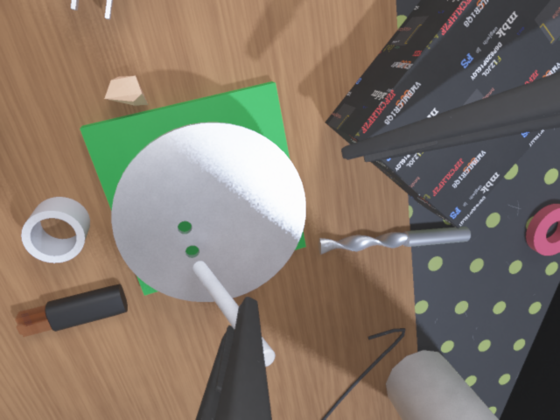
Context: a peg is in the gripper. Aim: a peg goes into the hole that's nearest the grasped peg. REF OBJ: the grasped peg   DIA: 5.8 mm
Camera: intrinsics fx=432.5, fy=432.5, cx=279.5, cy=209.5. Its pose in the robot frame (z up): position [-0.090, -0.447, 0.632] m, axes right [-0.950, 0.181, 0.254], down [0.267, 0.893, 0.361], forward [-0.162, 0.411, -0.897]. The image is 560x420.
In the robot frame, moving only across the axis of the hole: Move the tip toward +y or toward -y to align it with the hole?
-y
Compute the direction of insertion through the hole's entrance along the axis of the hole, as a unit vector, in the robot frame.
[0.00, 0.00, -1.00]
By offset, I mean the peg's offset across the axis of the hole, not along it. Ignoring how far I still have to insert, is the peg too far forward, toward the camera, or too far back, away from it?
It's too far back.
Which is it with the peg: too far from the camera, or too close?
Too far from the camera, 3 mm.
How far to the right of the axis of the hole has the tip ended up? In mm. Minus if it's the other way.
2
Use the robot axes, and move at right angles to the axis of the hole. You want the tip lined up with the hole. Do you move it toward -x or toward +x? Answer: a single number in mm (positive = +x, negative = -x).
1
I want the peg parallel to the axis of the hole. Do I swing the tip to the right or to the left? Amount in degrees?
12° right
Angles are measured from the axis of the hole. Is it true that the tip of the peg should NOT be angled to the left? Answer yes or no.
yes
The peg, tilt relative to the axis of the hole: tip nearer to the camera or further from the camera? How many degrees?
3° further
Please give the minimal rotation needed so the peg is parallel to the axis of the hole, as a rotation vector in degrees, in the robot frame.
[-1, 12, 0]
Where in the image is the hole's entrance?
[192, 251]
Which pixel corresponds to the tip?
[199, 266]
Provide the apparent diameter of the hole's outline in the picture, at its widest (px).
14
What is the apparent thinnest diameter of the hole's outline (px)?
12
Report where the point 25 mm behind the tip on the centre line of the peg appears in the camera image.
[217, 291]
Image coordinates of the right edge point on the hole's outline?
[199, 250]
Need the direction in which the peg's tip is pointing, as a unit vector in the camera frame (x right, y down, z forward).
[-0.44, -0.28, 0.85]
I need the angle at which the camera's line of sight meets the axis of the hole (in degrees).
27
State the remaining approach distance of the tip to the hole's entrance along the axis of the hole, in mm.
10 mm
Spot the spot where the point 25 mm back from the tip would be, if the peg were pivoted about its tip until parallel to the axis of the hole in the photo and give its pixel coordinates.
[204, 297]
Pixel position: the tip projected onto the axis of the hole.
[194, 261]
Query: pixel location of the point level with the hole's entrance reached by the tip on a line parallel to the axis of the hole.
[197, 256]
